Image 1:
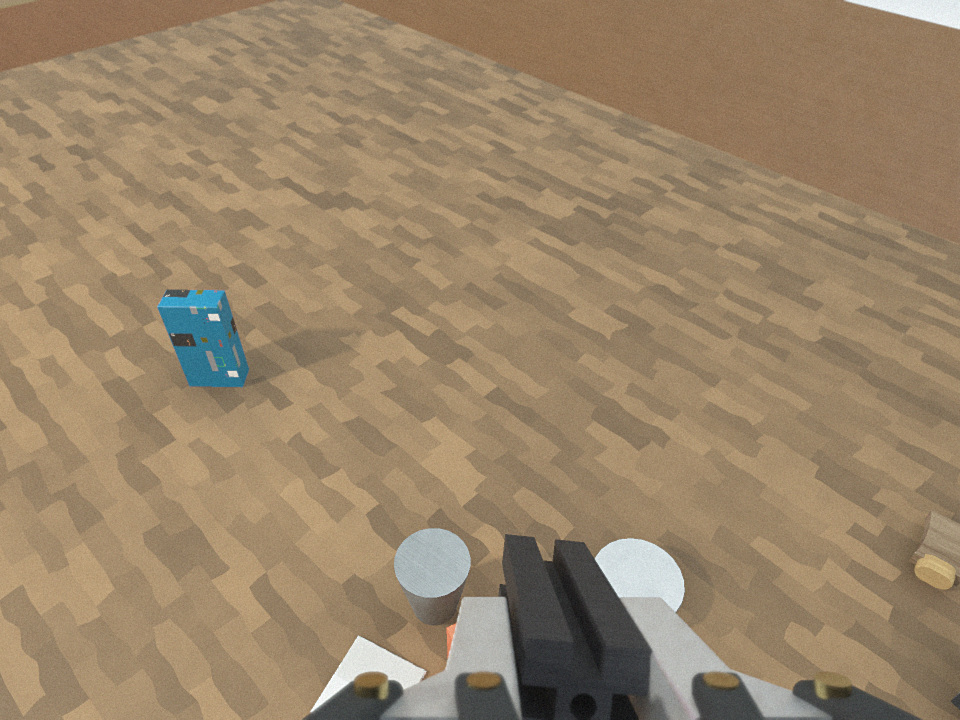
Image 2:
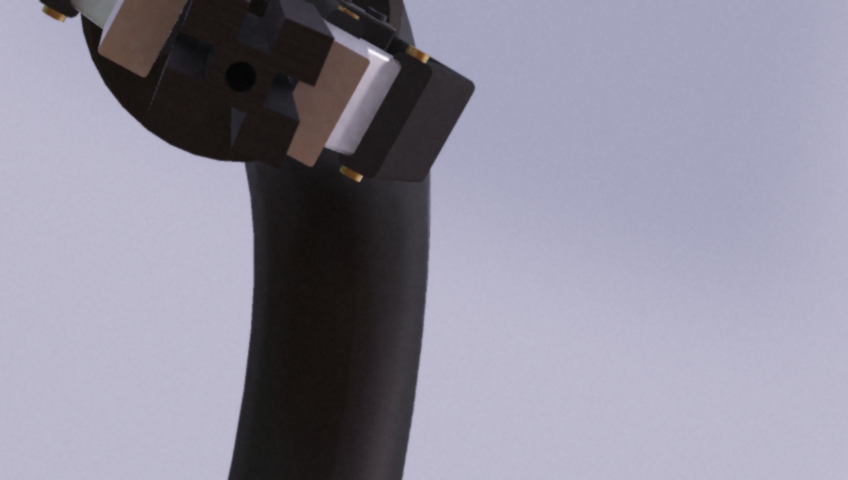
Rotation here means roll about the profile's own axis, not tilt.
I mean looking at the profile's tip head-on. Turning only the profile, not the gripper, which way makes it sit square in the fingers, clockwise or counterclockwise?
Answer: clockwise
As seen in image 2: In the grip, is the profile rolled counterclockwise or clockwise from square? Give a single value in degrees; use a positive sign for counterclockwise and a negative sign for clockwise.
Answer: 6
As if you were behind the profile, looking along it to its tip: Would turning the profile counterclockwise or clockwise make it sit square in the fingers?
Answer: counterclockwise
